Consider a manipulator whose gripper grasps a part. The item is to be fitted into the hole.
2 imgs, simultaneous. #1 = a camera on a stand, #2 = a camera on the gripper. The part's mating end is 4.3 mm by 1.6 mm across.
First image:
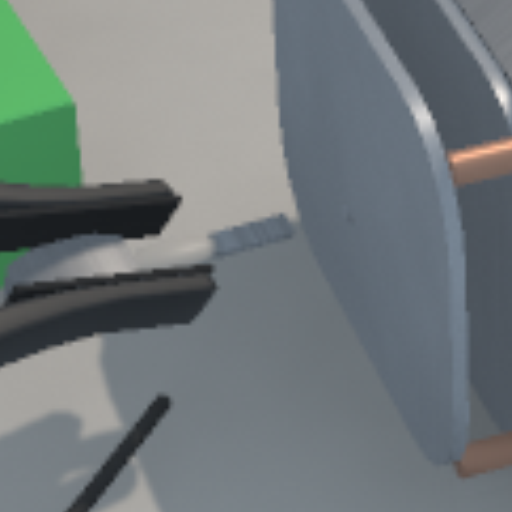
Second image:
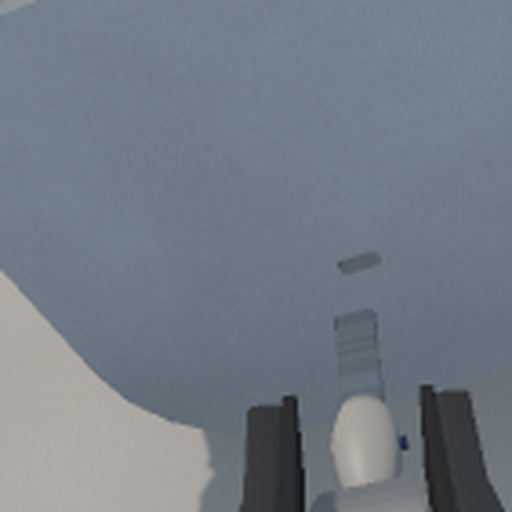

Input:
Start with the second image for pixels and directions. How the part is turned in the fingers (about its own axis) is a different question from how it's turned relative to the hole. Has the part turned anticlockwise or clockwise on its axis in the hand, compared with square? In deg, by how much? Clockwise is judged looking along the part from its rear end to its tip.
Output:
Can't tell exactly from this view: somewhere between 1° clockwise and 29° anticlockwise. A closer look or another angle would help.

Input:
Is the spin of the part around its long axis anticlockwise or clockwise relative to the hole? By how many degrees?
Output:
Can't tell exactly from this view: somewhere between 24° clockwise and 6° anticlockwise. I'd look again from closer, or from another side.

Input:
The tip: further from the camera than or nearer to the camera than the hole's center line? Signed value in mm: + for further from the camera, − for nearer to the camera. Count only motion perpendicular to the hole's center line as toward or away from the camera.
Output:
-2.3

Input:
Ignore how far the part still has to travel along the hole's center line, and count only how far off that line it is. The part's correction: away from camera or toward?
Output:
Away from the camera.

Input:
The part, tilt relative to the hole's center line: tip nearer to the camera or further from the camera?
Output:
Further

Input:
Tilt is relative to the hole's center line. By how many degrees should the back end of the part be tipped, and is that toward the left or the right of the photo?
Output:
5°, toward the left.

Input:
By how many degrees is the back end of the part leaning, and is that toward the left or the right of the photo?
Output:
5°, toward the right.
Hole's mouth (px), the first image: (349, 217)
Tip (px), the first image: (289, 225)
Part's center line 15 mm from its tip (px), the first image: (202, 249)
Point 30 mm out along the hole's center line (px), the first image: (168, 262)
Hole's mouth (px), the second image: (359, 263)
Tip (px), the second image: (355, 317)
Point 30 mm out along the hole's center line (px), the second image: (351, 479)
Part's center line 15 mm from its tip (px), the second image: (363, 416)
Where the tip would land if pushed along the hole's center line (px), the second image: (357, 248)
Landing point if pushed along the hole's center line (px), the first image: (351, 210)

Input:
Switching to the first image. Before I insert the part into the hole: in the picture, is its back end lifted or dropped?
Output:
Dropped

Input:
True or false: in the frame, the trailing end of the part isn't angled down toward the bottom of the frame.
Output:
False
